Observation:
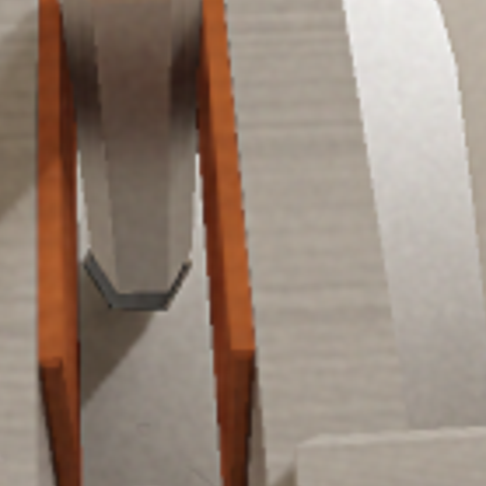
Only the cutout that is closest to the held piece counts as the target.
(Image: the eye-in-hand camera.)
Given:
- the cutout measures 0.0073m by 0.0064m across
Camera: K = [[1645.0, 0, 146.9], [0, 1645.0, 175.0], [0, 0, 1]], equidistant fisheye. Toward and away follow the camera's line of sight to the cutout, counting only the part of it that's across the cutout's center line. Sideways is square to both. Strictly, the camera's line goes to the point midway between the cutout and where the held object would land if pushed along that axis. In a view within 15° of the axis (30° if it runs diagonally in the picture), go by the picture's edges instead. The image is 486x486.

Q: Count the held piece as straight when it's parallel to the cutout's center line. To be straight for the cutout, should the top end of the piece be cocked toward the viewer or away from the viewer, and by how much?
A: Away from the viewer, 4°

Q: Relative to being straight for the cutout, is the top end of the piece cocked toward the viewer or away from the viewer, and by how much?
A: Toward the viewer, 4°

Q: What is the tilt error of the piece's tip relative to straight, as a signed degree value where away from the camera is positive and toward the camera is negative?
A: +4°

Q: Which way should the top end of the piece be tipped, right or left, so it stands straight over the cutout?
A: It should be tipped right.

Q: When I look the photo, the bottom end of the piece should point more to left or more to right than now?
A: left

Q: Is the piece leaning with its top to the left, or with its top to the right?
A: Top to the left
